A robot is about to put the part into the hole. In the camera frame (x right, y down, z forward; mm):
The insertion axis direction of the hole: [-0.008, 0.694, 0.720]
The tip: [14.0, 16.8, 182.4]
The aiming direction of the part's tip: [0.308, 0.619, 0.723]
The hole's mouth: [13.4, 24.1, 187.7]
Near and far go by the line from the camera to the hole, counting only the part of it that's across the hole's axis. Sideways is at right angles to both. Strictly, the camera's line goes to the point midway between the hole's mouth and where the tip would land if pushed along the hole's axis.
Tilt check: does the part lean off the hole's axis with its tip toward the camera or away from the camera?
Away
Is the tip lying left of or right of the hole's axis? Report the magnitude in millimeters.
Right, 0.3 mm
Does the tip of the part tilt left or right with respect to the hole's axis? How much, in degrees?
Right, 17.8°
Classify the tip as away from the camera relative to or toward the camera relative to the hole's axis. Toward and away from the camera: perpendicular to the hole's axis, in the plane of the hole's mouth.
Away
